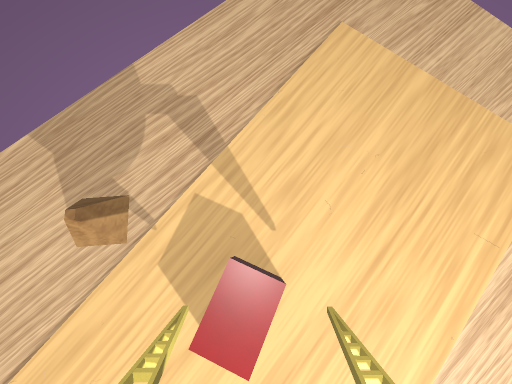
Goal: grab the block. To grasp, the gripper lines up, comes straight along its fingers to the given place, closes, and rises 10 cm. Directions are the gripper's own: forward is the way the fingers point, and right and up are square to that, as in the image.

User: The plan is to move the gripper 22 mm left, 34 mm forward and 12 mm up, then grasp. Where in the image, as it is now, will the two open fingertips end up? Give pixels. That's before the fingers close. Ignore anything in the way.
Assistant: (173, 267) and (289, 268)

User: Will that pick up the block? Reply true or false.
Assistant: true
